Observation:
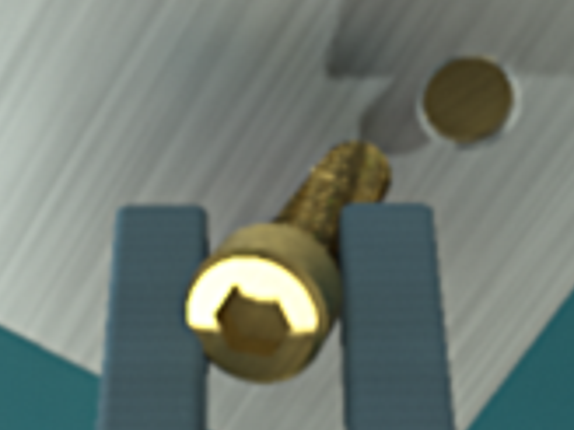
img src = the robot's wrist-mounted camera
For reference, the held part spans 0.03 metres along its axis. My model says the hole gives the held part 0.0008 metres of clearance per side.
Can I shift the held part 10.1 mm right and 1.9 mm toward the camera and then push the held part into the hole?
Not yet. Tilt the held part's tail end 14 degrees right and 9 degrees away from the camera, pivoting on its leading end. Then make that move, and guide it straight in.
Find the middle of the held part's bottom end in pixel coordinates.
(356, 174)
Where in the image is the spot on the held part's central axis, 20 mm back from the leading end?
(294, 261)
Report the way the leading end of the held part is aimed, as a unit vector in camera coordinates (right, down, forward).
[0.28, -0.31, 0.91]
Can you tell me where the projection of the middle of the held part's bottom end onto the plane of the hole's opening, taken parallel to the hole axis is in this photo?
(353, 152)
